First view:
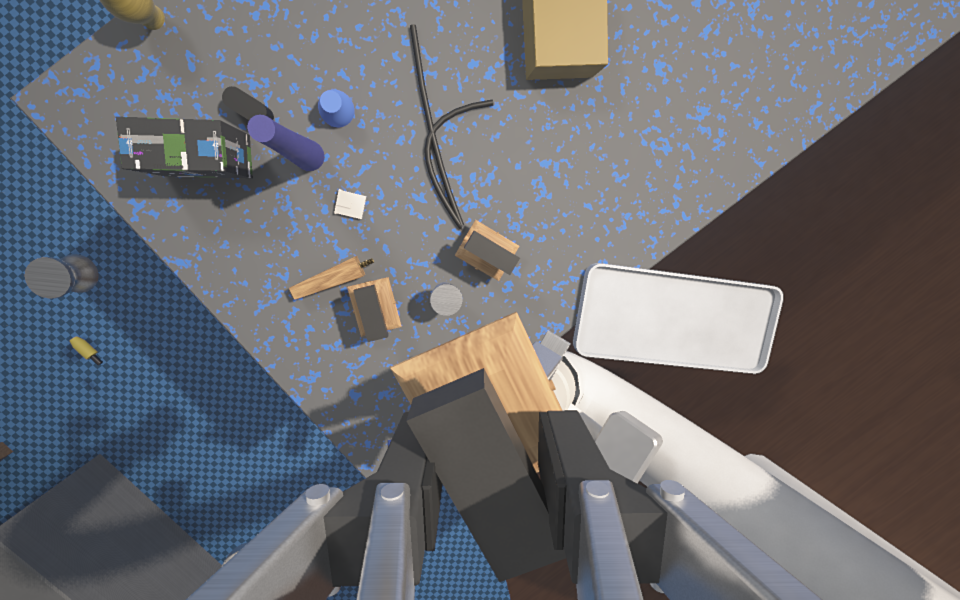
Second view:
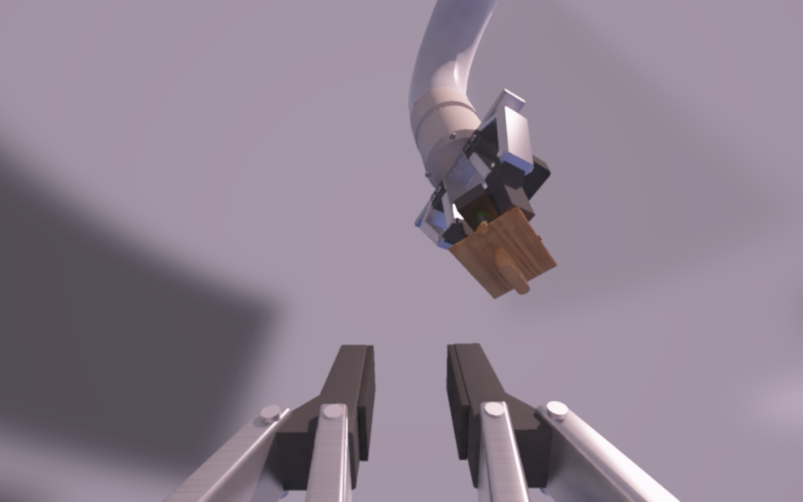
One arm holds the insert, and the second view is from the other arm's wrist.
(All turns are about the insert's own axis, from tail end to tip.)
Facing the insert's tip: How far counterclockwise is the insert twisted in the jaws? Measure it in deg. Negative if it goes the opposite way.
-24
